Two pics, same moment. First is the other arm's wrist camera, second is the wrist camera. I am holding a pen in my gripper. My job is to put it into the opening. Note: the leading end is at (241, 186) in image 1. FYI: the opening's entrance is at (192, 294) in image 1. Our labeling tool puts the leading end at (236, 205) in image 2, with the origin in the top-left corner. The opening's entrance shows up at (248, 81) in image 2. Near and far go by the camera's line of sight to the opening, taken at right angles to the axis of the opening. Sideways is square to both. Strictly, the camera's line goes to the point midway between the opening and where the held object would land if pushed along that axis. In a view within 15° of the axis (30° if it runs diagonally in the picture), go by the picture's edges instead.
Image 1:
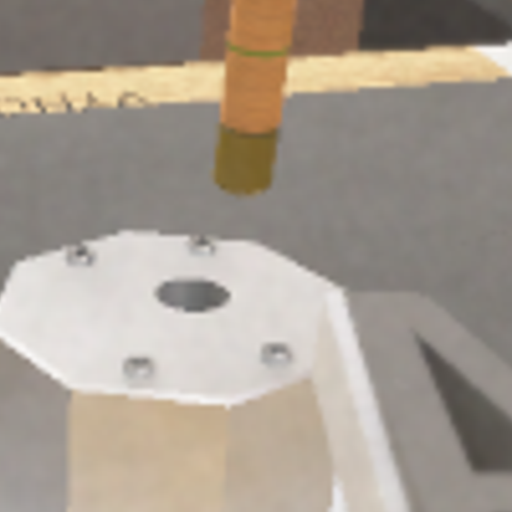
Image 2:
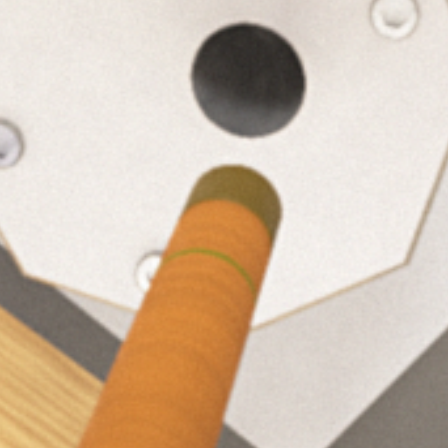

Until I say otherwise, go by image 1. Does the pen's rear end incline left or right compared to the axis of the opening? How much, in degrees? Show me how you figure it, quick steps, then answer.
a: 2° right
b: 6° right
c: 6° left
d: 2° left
Leading end at (241, 186)
20 mm back along its center line: (258, 52)
If it were straight, that would be at (252, 49)
The difference has a component of 5.4 px right
At about 7.48 px/mm, that's 5.4 / 7.48 = 0.7 mm
Its rear end leans asin(0.7 / 20) = 2° that way, so its leading end points left
So: a

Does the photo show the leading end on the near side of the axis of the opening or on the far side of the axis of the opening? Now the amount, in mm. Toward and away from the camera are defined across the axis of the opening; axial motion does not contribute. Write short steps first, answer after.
Image 1: leading end at (241, 186), opening at (192, 294)
Image 2: leading end at (236, 205), opening at (248, 81)
Let g be the gap along the axis, d the offset away from image 1's camera, and s the offset to the right in image 1
s ≈ 6.0 mm
In image 1 it looks 15.6 mm out along the axis: 0.9 g + 0.45 d - 0.01 s = 15.6
In image 2 it looks 10.1 mm out along the axis: 0.26 g - 0.79 d + 0.55 s = 10.1
Solving: g = 18.6 mm, d = -2.5 mm
So: near side, 2.5 mm

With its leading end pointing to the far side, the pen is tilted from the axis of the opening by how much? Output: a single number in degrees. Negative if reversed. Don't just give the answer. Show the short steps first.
Leading end at (241, 186)
20 mm back along its center line: (258, 52)
If it were straight, that would be at (252, 49)
The difference has a component of 1.9 px to the near side
At about 2.33 px/mm, that's 1.9 / 2.33 = 0.8 mm
Its rear end leans asin(0.8 / 20) = 2° that way, so its leading end points to the far side
So: 2

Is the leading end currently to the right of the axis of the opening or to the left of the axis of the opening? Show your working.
Leading end at (241, 186), opening at (192, 294)
Gap along the axis ≈ 18.7 mm
Pushed straight in, it lands at (232, 304)
Its miss has a component of 40.7 px right
Scale that way ≈ 6.81 px/mm
Offset = 40.7 / 6.81 = 6.0 mm
So: right

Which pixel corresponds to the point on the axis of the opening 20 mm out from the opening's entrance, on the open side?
(200, 169)

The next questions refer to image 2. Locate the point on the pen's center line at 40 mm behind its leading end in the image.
(161, 411)

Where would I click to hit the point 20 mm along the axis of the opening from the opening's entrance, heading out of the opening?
(223, 137)

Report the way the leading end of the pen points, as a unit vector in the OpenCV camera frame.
[0.00, -0.53, 0.85]

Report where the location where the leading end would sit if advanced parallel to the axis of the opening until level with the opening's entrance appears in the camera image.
(258, 147)
